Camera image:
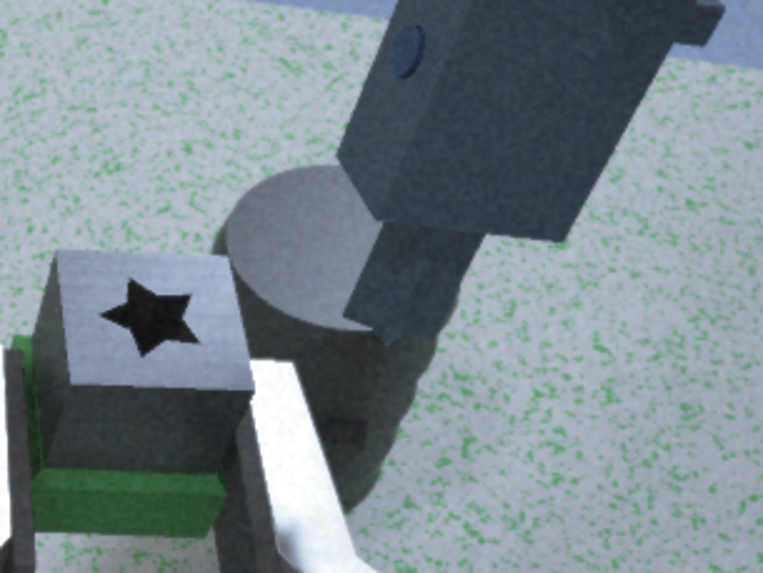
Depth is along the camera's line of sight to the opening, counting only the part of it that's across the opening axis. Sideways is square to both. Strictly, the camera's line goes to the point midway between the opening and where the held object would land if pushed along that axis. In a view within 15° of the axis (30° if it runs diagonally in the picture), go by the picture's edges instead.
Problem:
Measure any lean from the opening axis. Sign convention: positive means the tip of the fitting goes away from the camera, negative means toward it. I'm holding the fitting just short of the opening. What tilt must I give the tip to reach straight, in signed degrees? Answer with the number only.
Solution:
16

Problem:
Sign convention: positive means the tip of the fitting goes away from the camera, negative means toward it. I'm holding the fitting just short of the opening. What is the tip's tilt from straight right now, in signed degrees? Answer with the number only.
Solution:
-16

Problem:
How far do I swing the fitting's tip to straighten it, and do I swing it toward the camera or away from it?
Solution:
16°, away from the camera

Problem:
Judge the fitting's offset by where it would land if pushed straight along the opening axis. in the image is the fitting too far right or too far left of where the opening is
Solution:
too far right

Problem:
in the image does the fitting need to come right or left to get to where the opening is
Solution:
left

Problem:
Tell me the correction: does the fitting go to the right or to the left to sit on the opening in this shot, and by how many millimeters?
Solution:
To the left, 18 millimeters
